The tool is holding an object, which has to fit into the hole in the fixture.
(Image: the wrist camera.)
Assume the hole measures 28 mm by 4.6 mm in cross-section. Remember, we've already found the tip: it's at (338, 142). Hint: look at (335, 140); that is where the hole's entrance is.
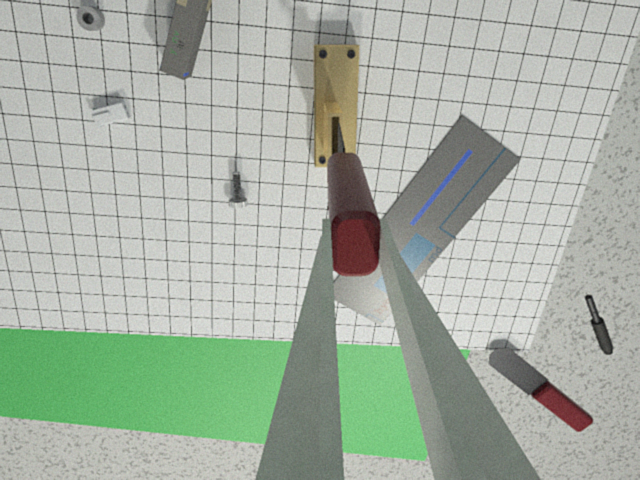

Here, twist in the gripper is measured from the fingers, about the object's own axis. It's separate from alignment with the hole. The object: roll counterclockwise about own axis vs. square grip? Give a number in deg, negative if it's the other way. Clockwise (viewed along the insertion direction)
1
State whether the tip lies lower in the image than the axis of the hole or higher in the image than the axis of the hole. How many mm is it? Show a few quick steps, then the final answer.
Tip at (338, 142), hole at (335, 140)
Gap along the axis ≈ 14.4 mm
Pushed straight in, it lands at (336, 136)
Its miss has a component of 3.5 px up in the image
Scale that way ≈ 1.65 px/mm
Offset = 3.5 / 1.65 = 2.1 mm
Final answer: 2.1 mm higher
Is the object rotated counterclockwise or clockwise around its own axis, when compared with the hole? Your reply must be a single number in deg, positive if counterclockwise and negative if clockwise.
1
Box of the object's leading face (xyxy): [337, 134, 338, 149]
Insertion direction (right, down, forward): [-0.05, -0.41, 0.91]
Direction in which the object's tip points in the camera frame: [0.00, -0.41, 0.91]
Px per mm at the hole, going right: 1.6
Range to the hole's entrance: 28.5 cm
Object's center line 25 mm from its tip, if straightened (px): (342, 152)
